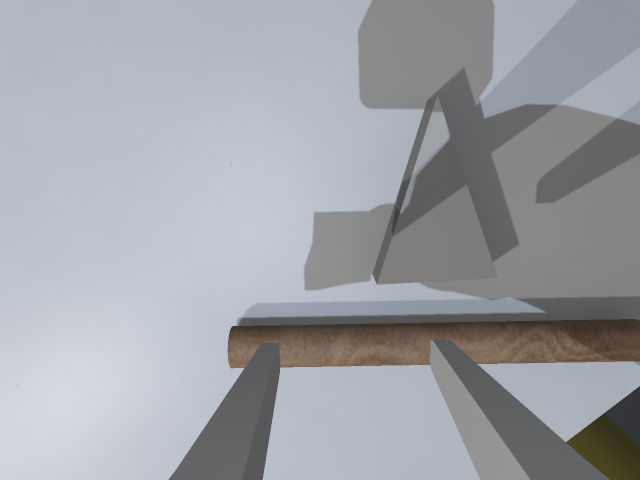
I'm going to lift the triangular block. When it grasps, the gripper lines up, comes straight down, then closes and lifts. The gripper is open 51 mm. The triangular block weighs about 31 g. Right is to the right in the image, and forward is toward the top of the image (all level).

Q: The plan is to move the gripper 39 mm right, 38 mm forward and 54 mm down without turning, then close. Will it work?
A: Yes.

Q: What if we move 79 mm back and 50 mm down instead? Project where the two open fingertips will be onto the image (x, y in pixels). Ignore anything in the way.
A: (292, 453) and (395, 451)

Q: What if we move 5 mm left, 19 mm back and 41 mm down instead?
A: (278, 350) and (392, 347)

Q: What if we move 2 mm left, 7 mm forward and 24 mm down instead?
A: (279, 310) and (409, 307)

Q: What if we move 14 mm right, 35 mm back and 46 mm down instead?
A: (321, 377) and (431, 375)

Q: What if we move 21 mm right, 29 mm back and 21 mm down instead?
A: (338, 396) and (464, 394)

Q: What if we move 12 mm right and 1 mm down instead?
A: (314, 354) and (464, 351)
